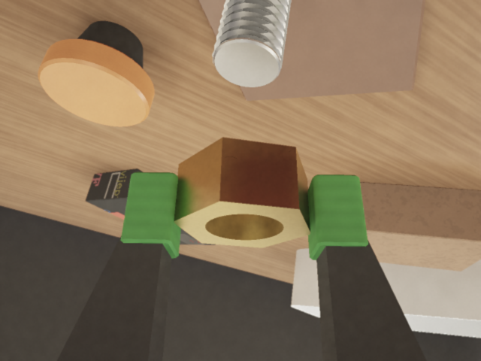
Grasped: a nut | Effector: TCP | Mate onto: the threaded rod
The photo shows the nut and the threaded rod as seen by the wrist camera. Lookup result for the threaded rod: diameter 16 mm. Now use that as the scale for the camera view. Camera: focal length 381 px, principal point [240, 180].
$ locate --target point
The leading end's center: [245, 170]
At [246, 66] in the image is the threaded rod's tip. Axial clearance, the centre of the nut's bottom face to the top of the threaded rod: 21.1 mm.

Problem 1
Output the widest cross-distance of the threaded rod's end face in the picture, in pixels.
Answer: 65 px

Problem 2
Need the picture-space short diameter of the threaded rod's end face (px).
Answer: 43 px

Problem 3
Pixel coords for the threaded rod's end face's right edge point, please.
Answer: [278, 72]

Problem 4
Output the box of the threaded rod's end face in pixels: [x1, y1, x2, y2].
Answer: [214, 42, 278, 87]

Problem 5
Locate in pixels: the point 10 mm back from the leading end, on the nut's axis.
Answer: [244, 212]

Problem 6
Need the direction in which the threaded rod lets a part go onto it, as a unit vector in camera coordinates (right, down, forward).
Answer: [0.15, -0.90, 0.40]

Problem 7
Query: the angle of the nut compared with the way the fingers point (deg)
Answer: 0°

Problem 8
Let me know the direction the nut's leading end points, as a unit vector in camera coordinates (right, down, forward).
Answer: [0.02, -0.90, 0.44]

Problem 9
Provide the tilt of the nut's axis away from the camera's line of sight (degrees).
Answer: 62°

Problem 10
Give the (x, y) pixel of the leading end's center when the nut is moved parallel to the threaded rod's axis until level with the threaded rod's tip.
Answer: [257, 94]

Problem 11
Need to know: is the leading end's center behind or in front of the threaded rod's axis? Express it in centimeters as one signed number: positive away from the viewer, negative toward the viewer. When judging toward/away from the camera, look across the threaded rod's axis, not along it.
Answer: 0.9

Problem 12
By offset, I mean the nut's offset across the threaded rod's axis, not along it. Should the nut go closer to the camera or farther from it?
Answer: Closer

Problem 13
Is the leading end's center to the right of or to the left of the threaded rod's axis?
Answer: Right

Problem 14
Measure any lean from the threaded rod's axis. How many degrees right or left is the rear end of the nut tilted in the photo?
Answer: 8° right.

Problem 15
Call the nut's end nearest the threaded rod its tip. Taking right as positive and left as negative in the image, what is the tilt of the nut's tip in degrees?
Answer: -8°

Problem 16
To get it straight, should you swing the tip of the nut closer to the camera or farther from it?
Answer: closer

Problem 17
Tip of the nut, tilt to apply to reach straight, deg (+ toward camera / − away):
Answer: 3°
